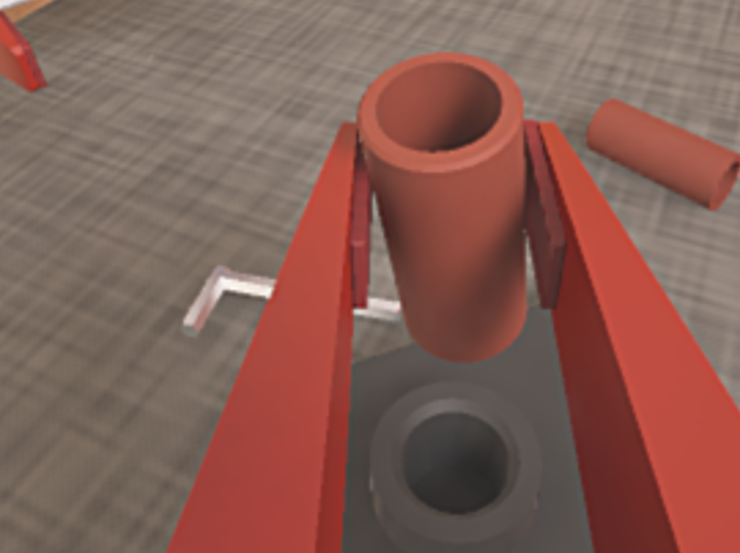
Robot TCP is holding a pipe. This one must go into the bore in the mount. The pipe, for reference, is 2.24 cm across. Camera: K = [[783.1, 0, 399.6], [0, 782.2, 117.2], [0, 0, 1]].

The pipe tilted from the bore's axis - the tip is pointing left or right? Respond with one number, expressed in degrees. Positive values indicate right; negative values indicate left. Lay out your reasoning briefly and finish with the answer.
Tip at (464, 304)
50 mm back along its center line: (439, 112)
If it were straight, that would be at (473, 71)
The difference has a component of 31.5 px left
At about 7.22 px/mm, that's 31.5 / 7.22 = 4.4 mm
Its back end leans asin(4.4 / 50) = 5° that way, so its tip points right
Answer: 5
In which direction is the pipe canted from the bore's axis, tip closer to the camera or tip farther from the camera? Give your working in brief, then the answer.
Tip at (464, 304)
50 mm back along its center line: (439, 112)
If it were straight, that would be at (473, 71)
The difference has a component of 36.4 px closer to the camera
At about 4.04 px/mm, that's 36.4 / 4.04 = 9.0 mm
Its back end leans asin(9.0 / 50) = 10° that way, so its tip points farther from the camera
Answer: farther
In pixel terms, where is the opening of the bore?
(455, 455)
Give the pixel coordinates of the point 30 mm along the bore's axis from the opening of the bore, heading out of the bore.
(458, 367)
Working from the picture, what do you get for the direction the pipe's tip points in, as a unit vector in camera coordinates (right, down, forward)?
[0.12, 0.69, 0.71]
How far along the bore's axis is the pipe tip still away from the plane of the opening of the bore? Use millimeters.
45.7 mm
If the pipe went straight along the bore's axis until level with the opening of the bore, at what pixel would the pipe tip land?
(458, 446)
